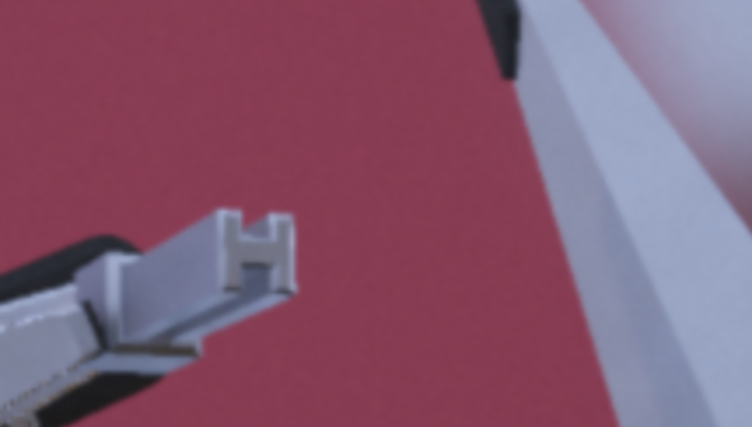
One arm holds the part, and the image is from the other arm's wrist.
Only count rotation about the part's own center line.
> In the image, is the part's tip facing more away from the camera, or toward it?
toward
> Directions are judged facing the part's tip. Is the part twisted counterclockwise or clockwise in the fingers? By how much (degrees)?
clockwise, 25.2°
